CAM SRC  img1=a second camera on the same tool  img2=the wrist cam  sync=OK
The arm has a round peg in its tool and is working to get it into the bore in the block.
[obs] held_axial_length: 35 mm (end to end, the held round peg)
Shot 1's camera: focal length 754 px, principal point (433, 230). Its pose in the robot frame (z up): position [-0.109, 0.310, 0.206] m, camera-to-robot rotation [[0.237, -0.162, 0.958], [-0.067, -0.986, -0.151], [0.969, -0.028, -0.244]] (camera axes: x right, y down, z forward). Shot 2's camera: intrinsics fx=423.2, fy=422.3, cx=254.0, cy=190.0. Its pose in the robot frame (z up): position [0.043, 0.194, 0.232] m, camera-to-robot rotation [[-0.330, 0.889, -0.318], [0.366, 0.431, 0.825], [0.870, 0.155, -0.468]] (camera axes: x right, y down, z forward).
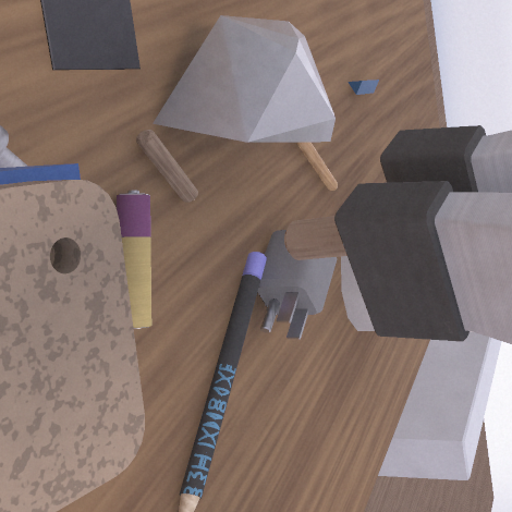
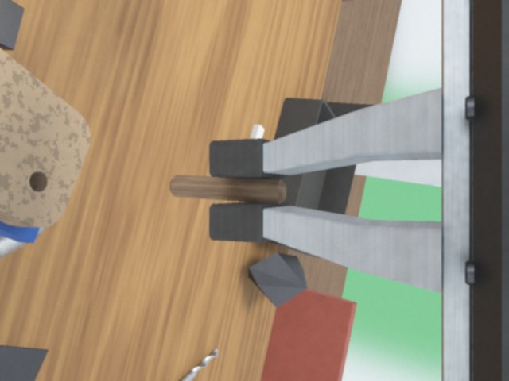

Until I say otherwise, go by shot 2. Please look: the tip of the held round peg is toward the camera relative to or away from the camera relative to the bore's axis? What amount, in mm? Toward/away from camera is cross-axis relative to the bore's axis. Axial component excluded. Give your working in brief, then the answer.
Shot 2: tip at (173, 185), bore at (38, 181)
Shot 1: tip at (292, 240), bore at (65, 255)
Let g be the gap along the axis, d the offset away from shot 2's camera, and s the offset downward in shot 2
s ≈ 1.8 mm
In shot 2 it looks 36.5 mm out along the axis: 0.63 g + 0.78 d - 0.01 s = 36.5
In shot 1 it looks 34.8 mm out along the axis: 0.64 g - 0.48 d + 0.6 s = 34.8
Solving: g = 54.7 mm, d = 2.7 mm
So: away, 2.7 mm
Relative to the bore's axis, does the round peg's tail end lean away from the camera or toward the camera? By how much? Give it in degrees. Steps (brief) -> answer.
Tip at (173, 185)
30 mm back along its center line: (267, 191)
If it were straight, that would be at (264, 185)
The difference has a component of 3.0 px away from the camera
At about 1.37 px/mm, that's 3.0 / 1.37 = 2.2 mm
Its tail end leans asin(2.2 / 30) = 4° that way, so its tip points toward the camera
So: away, 4°
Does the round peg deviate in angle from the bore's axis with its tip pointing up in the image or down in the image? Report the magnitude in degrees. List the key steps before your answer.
Tip at (173, 185)
30 mm back along its center line: (267, 191)
If it were straight, that would be at (264, 185)
The difference has a component of 5.9 px down in the image
At about 3.59 px/mm, that's 5.9 / 3.59 = 1.6 mm
Its tail end leans asin(1.6 / 30) = 3° that way, so its tip points up in the image
So: up, 3°
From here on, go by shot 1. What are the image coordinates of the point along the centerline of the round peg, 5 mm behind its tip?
(316, 238)
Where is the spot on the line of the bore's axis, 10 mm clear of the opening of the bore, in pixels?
(102, 256)
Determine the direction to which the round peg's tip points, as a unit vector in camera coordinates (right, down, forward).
[-0.91, 0.09, 0.40]
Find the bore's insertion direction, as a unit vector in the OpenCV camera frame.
[-0.91, 0.00, 0.41]
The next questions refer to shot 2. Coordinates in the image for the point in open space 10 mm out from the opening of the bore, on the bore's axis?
(59, 181)
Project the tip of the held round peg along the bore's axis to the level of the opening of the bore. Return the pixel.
(45, 186)
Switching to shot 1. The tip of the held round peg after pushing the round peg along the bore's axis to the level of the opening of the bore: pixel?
(64, 239)
